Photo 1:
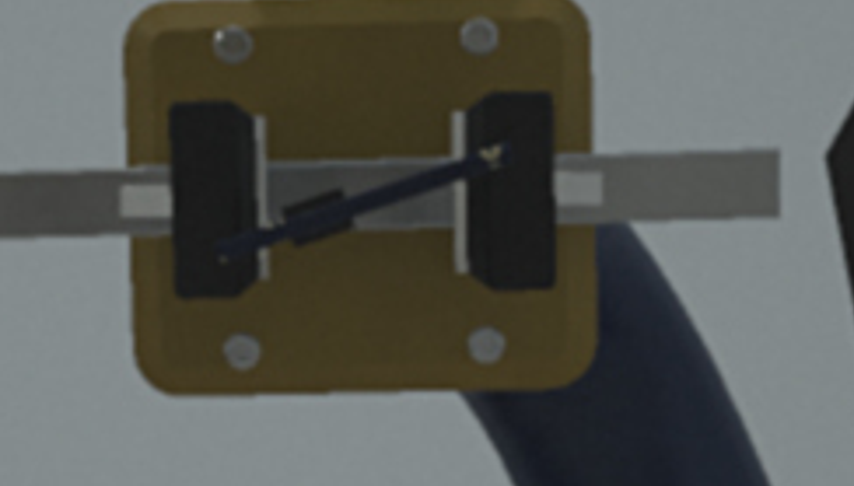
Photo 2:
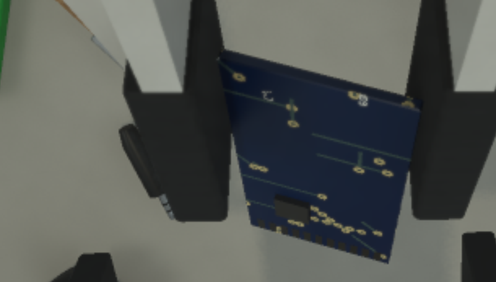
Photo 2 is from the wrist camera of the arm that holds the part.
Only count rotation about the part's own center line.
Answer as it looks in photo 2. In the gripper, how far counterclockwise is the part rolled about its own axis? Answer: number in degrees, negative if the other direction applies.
-17.4
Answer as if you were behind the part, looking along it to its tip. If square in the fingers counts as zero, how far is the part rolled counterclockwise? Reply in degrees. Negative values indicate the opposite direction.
-17.4
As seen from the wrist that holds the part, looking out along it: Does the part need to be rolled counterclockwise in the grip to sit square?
yes
